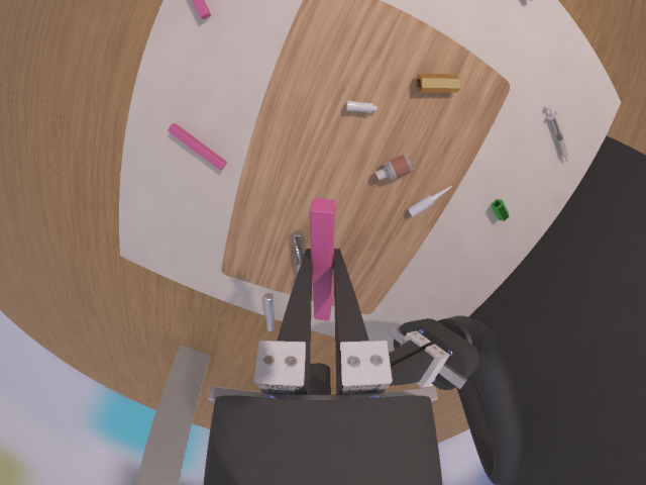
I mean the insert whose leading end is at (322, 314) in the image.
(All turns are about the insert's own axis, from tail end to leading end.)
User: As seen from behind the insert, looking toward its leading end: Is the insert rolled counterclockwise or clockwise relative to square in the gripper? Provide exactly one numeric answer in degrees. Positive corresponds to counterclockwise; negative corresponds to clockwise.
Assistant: -9.1
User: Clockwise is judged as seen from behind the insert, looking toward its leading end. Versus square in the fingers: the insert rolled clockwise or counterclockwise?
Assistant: clockwise
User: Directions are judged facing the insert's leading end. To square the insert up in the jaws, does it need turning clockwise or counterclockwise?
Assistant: clockwise
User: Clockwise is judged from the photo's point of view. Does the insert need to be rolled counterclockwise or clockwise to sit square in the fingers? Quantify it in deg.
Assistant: 9.1 deg counterclockwise
